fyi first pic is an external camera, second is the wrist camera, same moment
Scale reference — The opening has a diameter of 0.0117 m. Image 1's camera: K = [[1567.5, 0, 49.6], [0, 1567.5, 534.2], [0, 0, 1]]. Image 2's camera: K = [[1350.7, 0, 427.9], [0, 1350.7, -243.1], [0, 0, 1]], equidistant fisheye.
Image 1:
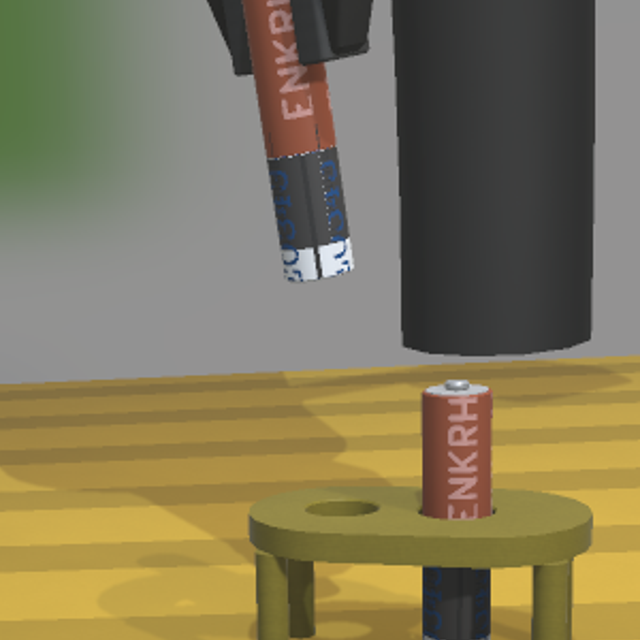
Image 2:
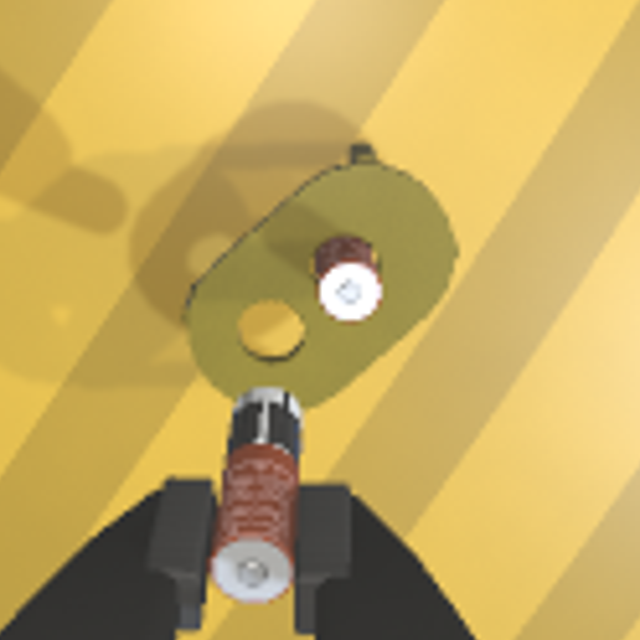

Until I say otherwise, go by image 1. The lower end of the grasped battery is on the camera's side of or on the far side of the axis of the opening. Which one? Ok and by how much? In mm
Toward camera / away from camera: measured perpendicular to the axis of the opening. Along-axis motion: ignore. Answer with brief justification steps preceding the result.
Image 1: tip at (319, 275), opening at (341, 507)
Image 2: tip at (267, 416), opening at (270, 332)
Let g be the gap along the axis, d the offset away from image 1's camera, and s the offset to the right in image 1
s ≈ -2.8 mm
In image 1 it looks 35.6 mm out along the axis: 0.97 g + 0.24 d = 35.6
In image 2 it looks 0.2 mm across the axis (right is positive): -0.83 d + 0.55 s = 0.2
Solving: g = 37.2 mm, d = -2.1 mm
Answer: camera's side, 2.1 mm
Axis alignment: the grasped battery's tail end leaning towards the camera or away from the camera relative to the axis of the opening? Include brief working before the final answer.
If it were straight, the grasped battery would be seen about 85° from end-on
It's seen about 81° from end-on
Its tail end leans 85 - 81 = 4° towards the camera, so its tip points away from the camera
Answer: towards
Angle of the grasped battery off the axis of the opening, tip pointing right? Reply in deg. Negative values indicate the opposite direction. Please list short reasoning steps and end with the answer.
Tip at (319, 275)
30 mm back along its center line: (290, 75)
If it were straight, that would be at (316, 71)
The difference has a component of 26.1 px left
At about 6.85 px/mm, that's 26.1 / 6.85 = 3.8 mm
Its tail end leans asin(3.8 / 30) = 7° that way, so its tip points right
Answer: +7
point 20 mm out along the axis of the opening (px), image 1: (340, 383)
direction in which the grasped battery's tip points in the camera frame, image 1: [0.19, 0.94, 0.28]
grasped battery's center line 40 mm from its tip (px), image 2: (253, 554)
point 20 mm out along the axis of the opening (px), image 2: (268, 363)
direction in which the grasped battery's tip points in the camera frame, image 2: [-0.07, 0.03, 1.00]
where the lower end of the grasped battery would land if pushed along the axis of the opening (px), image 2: (270, 351)
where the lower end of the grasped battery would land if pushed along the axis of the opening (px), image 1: (323, 510)
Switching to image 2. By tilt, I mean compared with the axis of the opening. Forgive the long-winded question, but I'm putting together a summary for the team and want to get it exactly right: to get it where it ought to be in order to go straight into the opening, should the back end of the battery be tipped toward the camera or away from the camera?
Toward
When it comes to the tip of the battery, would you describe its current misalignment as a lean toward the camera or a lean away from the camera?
Toward
